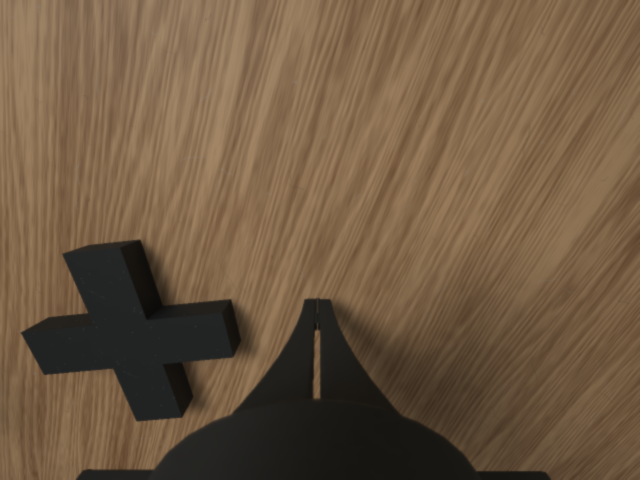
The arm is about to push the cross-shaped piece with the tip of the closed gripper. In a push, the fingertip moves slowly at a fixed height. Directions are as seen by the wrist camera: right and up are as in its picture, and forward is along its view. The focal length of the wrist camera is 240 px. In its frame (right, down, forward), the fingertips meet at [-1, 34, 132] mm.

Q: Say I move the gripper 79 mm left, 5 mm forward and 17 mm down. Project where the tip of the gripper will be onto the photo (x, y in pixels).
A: [178, 328]

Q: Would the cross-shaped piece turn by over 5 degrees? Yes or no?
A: No
